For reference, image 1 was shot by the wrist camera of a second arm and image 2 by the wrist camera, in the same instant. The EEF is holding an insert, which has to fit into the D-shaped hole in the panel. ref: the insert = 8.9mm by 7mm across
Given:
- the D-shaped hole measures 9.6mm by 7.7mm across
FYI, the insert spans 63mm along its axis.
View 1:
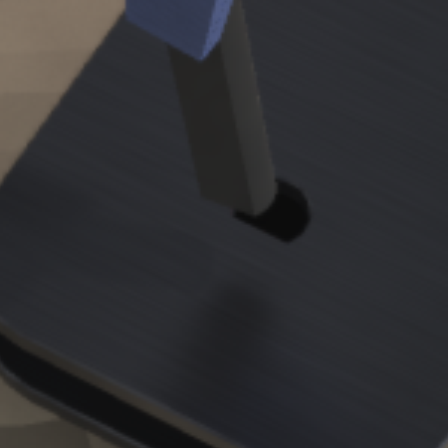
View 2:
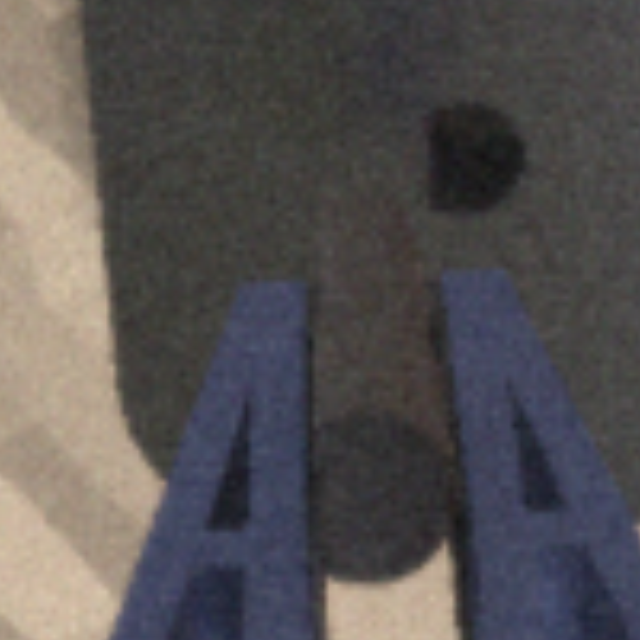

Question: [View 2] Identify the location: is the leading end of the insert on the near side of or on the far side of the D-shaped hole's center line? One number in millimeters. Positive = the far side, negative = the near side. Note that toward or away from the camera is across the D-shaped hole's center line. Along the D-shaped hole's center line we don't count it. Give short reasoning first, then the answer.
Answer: View 2: tip at (355, 237), D-shaped hole at (465, 160)
View 1: tip at (239, 194), D-shaped hole at (270, 210)
Let g be the gap along the axis, d the offset away from view 2's camera, and s the offset to the right in view 2
s ≈ -7.6 mm
In view 2 it looks 6.5 mm out along the axis: 0.39 g + 0.92 d + 0.04 s = 6.5
In view 1 it looks 1.8 mm out along the axis: 0.51 g - 0.54 d + 0.67 s = 1.8
Solving: g = 14.7 mm, d = 1.2 mm
So: 1.2
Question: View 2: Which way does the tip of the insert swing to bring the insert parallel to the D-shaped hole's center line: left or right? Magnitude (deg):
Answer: 3° right
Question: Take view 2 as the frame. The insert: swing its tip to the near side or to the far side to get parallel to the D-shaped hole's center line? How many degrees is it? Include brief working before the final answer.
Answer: Tip at (355, 237)
50 mm back along its center line: (364, 429)
If it were straight, that would be at (283, 617)
The difference has a component of 183.6 px to the near side
At about 15.95 px/mm, that's 183.6 / 15.95 = 11.5 mm
Its rear end leans asin(11.5 / 50) = 13° that way, so its tip points to the far side
So: 13° to the near side
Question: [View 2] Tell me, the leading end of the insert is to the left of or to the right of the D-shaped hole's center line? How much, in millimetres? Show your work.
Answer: Tip at (355, 237), D-shaped hole at (465, 160)
Gap along the axis ≈ 14.6 mm
Pushed straight in, it lands at (369, 160)
Its miss has a component of 94.2 px left
Scale that way ≈ 12.46 px/mm
Offset = 94.2 / 12.46 = 7.6 mm
So: 7.6 mm left
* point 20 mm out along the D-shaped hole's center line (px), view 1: (272, 122)
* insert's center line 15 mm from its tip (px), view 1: (220, 105)
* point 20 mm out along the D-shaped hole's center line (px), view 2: (454, 268)
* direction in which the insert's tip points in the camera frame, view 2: [-0.05, -0.09, 1.00]
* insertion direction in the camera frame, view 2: [0.04, -0.30, 0.95]
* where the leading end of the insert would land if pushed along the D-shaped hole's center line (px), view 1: (239, 256)
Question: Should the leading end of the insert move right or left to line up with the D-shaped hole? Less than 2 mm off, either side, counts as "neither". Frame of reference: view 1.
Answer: right
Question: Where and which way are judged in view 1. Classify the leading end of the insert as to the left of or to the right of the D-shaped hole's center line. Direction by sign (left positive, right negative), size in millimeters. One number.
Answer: 3.8
